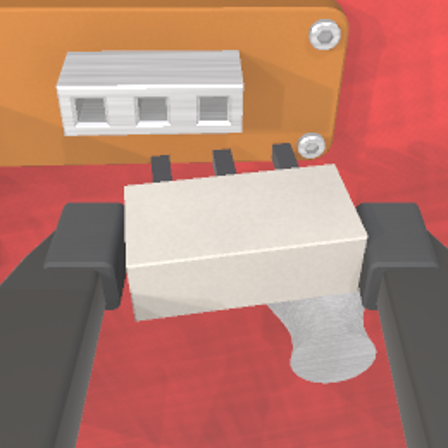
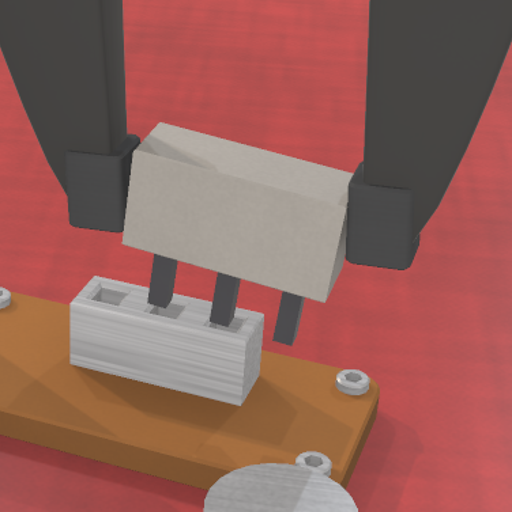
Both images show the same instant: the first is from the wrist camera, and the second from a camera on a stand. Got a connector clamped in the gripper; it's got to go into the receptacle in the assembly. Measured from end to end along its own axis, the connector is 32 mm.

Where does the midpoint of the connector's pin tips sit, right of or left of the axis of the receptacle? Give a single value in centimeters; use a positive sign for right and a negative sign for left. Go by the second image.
1.02
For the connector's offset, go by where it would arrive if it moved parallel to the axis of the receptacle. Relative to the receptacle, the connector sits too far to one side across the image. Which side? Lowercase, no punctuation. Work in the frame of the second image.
right
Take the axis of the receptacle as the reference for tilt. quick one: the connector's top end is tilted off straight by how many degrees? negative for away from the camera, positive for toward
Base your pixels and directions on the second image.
+2°
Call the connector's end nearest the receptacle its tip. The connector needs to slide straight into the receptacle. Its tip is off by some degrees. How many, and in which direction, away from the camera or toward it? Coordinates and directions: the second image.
2 degrees, away from the camera.
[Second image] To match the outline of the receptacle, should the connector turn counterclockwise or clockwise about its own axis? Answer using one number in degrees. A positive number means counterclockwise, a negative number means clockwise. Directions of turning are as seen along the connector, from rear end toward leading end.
-2
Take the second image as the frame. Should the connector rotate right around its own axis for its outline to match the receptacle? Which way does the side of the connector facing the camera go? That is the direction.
no
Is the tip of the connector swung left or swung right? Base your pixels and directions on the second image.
It's swung left.
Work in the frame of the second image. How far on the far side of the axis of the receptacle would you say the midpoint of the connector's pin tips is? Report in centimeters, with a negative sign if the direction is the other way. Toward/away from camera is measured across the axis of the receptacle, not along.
-1.15
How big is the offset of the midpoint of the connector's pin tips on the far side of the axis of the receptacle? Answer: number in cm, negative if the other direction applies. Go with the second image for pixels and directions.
-1.15
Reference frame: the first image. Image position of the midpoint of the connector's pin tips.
(221, 156)
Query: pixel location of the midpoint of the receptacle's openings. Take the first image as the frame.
(152, 111)
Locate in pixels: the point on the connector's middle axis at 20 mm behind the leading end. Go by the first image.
(237, 226)
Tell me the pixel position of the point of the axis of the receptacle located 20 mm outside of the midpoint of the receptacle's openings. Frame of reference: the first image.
(147, 176)
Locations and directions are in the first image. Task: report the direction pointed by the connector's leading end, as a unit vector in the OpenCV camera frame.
[-0.16, -0.60, 0.78]
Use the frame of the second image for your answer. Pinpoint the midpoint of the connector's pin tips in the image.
(221, 319)
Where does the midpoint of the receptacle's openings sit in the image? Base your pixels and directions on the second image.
(167, 307)
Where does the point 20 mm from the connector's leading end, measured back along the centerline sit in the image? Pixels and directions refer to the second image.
(238, 224)
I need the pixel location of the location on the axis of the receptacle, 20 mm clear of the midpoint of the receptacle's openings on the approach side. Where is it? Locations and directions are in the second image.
(170, 214)
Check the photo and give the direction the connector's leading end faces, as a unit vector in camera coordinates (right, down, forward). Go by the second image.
[-0.12, 0.83, 0.54]
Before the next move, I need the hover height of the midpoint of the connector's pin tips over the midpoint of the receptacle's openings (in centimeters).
0.49
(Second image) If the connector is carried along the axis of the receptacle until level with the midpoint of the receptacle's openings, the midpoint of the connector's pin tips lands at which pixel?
(220, 342)
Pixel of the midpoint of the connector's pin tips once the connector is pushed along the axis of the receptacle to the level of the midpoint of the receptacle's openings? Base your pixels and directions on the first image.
(220, 142)
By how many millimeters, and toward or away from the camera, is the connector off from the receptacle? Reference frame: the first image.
7.3 mm away from the camera.
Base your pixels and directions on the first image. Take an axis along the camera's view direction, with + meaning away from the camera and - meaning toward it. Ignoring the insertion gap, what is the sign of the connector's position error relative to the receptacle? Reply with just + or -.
+
